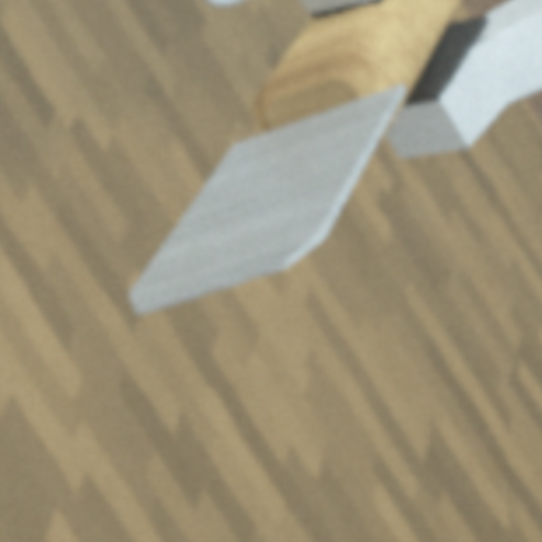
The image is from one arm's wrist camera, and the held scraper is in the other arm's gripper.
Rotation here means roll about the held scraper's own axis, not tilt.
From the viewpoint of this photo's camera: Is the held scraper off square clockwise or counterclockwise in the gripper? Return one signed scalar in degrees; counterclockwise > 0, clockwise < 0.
+3

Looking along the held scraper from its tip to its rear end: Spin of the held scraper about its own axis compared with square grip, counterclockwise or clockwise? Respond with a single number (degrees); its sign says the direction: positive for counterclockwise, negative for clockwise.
+3

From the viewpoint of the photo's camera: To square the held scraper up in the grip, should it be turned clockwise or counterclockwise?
clockwise
